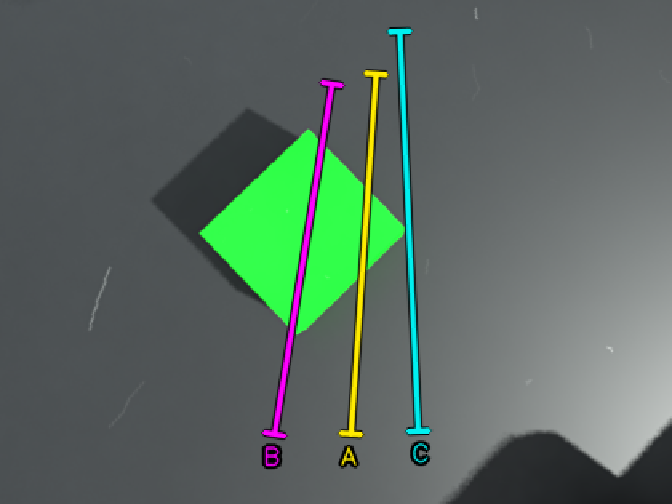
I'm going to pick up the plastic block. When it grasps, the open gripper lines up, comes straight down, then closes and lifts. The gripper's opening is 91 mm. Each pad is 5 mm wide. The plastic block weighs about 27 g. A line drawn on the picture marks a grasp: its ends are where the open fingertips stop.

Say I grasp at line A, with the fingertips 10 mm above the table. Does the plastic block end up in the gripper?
No
